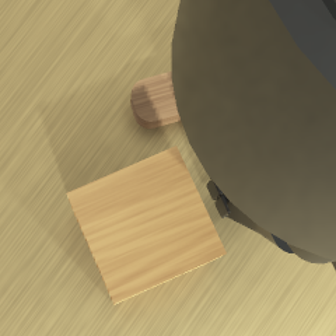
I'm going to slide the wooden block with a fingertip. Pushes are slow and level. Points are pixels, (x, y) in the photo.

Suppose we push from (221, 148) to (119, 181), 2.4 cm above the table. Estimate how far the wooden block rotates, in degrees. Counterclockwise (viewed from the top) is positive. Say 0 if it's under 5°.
40
